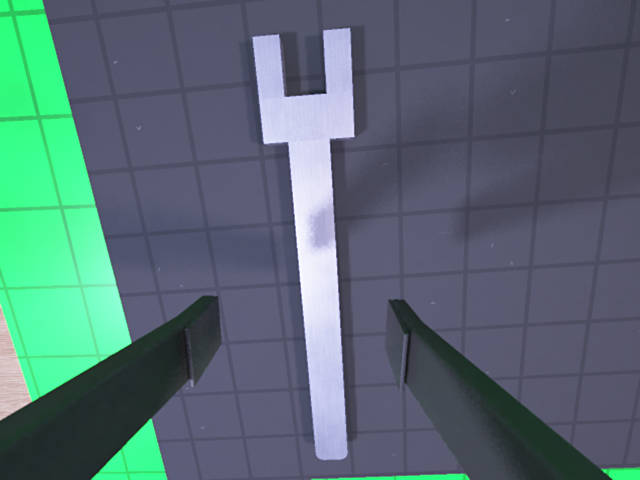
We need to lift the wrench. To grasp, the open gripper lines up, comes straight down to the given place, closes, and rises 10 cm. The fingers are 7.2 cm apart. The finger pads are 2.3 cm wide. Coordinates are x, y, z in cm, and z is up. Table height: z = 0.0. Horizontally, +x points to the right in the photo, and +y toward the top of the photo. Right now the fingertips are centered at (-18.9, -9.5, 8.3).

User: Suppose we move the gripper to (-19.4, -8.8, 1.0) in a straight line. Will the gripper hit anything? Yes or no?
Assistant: No
